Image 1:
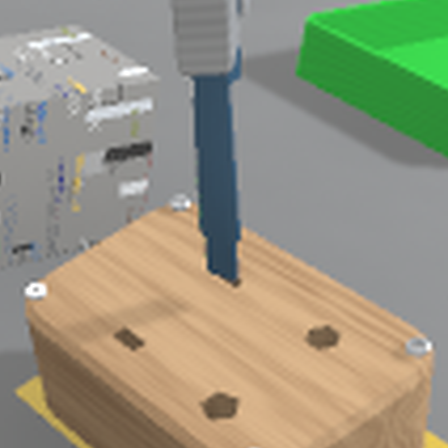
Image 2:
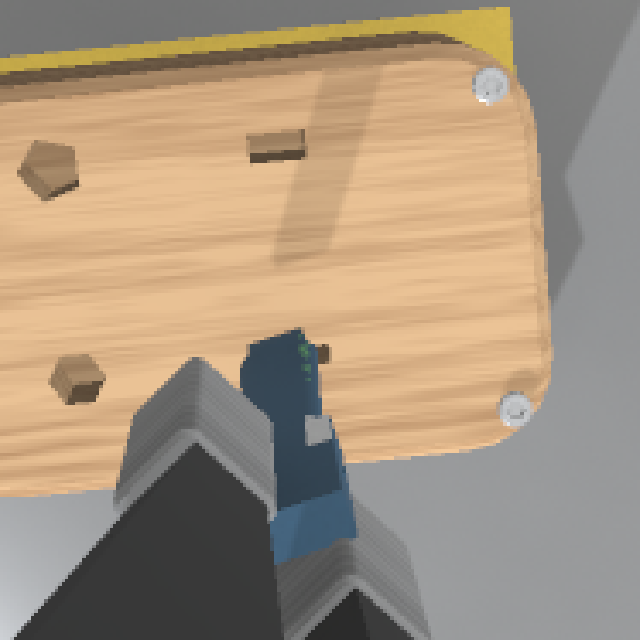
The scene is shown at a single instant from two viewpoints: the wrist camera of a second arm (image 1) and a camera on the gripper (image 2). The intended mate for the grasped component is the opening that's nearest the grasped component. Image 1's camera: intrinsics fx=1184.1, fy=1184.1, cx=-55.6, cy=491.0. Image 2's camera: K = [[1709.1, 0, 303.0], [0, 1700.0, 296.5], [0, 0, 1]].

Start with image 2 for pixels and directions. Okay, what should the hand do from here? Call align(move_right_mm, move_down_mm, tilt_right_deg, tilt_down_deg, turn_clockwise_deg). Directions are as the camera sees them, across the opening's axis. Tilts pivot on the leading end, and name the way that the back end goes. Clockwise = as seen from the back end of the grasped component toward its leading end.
align(2.7, 2.9, 0, 0, 13)
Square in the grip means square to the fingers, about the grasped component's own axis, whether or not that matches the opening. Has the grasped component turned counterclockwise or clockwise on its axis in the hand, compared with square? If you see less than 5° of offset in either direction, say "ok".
Clockwise
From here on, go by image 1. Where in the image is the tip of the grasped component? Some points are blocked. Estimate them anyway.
[222, 274]
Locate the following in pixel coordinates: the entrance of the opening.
[227, 276]
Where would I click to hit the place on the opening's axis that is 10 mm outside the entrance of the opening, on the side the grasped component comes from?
[225, 238]
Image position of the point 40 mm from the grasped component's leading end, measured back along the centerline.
[212, 103]
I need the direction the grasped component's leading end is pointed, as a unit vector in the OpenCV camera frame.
[0.22, 0.64, 0.73]
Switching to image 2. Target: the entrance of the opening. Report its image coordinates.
[298, 356]
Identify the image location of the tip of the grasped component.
[276, 341]
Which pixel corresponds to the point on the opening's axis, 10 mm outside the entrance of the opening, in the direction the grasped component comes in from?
[301, 376]
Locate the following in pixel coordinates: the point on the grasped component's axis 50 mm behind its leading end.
[286, 464]
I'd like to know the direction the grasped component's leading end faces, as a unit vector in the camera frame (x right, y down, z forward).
[-0.03, -0.20, 0.98]
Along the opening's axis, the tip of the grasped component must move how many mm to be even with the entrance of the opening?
4 mm
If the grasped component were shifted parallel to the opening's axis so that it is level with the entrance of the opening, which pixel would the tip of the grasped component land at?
[276, 334]
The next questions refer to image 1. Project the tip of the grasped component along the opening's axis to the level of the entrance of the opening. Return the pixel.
[223, 289]
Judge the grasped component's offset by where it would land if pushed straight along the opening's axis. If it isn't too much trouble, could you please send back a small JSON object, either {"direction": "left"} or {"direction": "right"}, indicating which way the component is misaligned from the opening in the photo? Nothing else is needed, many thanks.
{"direction": "left"}
